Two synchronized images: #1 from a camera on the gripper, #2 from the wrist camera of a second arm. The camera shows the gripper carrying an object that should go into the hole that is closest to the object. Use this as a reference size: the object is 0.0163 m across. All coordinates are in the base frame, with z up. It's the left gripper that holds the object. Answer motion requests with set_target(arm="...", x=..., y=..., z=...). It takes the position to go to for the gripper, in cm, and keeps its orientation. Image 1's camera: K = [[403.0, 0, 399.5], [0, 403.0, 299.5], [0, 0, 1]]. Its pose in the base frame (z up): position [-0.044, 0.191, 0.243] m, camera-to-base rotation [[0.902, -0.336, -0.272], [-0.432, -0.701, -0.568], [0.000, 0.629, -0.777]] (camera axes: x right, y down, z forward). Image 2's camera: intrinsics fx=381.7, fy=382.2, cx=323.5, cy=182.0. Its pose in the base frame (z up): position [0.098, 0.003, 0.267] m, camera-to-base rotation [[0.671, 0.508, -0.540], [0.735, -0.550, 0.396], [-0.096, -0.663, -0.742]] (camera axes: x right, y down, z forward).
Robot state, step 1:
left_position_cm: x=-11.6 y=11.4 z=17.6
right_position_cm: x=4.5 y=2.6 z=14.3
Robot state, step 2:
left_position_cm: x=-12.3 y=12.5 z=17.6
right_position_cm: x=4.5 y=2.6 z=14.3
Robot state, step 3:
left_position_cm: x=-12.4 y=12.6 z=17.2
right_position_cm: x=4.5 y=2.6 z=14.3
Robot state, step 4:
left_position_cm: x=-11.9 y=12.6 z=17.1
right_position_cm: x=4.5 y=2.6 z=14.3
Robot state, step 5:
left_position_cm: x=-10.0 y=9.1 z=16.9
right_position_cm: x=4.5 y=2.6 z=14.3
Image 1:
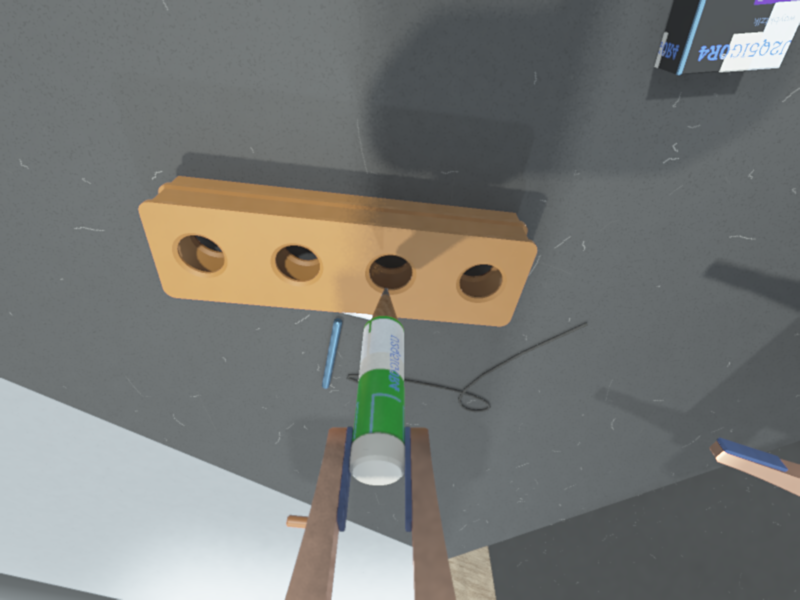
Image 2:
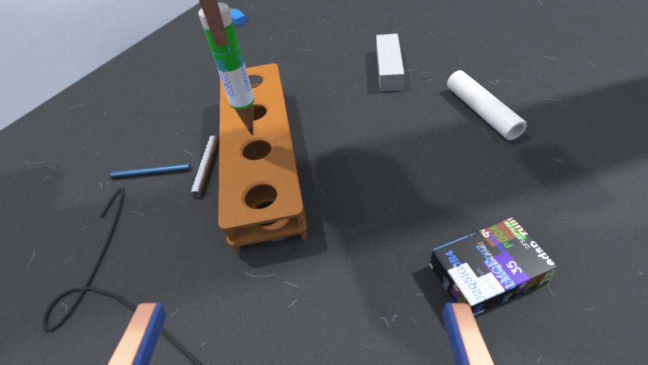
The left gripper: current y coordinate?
9.1
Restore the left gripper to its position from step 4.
set_target(arm="left", x=-11.9, y=12.6, z=17.1)
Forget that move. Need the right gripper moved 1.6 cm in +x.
set_target(arm="right", x=6.1, y=2.6, z=14.3)
